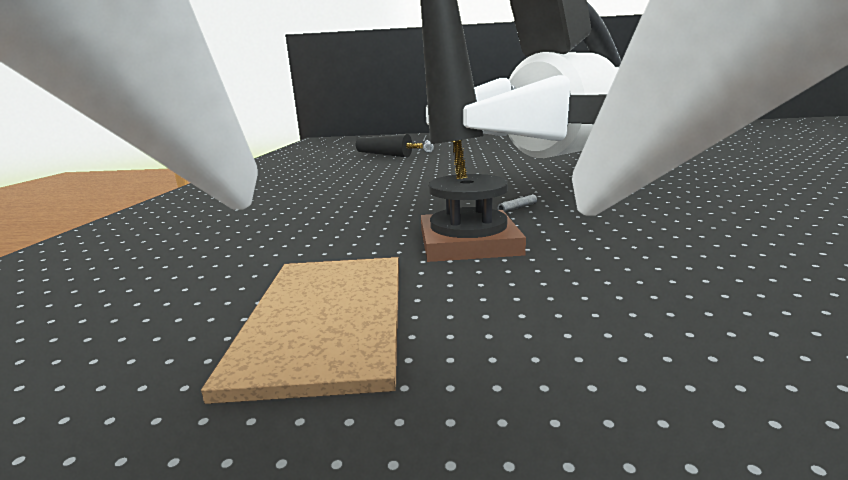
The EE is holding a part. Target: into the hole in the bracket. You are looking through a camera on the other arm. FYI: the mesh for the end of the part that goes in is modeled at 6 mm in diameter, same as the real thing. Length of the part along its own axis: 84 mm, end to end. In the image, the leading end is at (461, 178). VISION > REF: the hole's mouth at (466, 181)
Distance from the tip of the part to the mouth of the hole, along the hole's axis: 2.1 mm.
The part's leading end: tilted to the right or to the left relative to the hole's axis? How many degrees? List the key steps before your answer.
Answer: Leading end at (461, 178)
50 mm back along its center line: (448, 74)
If it were straight, that would be at (460, 72)
The difference has a component of 12.3 px to the left
At about 2.12 px/mm, that's 12.3 / 2.12 = 5.8 mm
Its top leans asin(5.8 / 50) = 7° that way, so its leading end points to the right
Answer: Right, 7°
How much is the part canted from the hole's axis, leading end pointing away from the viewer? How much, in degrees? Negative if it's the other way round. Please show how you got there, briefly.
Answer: If it were straight, the part would be seen about 78° from end-on
It's seen about 85° from end-on
Its top leans 85 - 78 = 7° away from the viewer, so its leading end points toward the viewer
Answer: -7
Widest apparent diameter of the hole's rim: 14 px
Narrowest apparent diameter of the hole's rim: 3 px
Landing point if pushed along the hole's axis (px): (461, 182)
